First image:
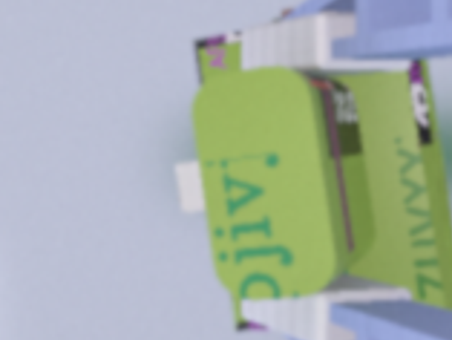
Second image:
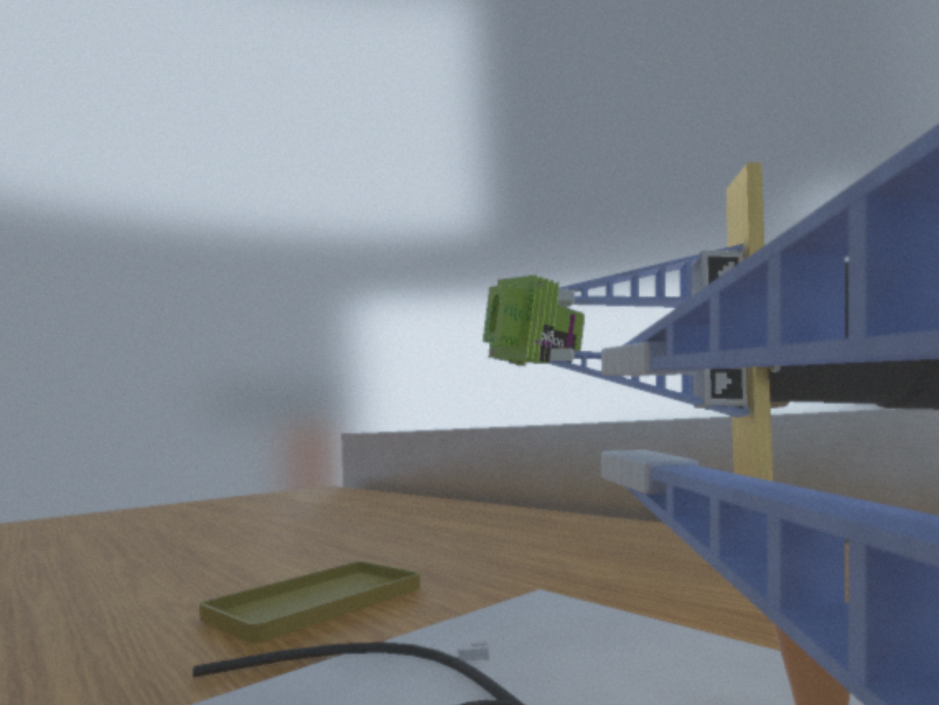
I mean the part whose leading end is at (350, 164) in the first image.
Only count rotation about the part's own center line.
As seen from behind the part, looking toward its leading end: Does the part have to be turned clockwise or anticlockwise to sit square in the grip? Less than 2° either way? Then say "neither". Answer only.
Clockwise
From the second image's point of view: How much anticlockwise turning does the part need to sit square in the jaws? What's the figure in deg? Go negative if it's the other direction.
9
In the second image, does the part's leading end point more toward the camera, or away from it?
Toward
